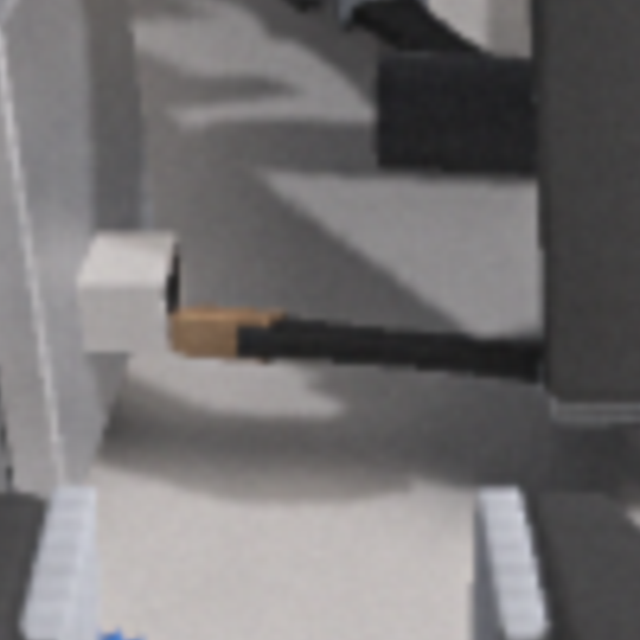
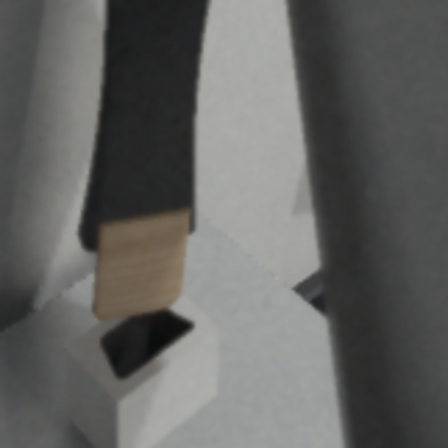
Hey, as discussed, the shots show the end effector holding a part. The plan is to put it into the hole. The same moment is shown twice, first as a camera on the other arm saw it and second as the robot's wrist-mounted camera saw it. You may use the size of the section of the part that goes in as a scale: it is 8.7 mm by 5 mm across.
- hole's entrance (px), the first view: (172, 291)
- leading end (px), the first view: (178, 329)
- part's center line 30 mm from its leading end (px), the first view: (453, 352)
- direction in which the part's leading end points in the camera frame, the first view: [-0.99, -0.08, 0.09]
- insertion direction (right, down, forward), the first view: [-1.00, 0.00, 0.00]
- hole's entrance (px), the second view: (142, 336)
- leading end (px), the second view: (131, 298)
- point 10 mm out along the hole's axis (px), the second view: (142, 254)
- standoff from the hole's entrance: 0.5 mm
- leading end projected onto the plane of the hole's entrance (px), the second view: (131, 302)
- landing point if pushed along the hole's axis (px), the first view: (173, 329)
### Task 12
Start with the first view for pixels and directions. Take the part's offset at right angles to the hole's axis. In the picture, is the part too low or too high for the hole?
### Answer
It's too low in the picture.
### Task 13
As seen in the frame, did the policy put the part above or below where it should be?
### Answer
Below
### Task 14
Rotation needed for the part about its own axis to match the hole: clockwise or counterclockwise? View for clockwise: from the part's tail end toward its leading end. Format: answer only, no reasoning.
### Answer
counterclockwise
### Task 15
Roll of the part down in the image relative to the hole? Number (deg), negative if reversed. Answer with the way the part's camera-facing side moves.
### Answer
-23
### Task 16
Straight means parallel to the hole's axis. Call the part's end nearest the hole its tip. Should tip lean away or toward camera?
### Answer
toward
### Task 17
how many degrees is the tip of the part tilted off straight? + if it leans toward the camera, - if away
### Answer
-5°
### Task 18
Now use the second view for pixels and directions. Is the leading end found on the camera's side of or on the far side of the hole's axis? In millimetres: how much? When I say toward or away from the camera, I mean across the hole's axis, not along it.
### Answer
far side, 4.0 mm
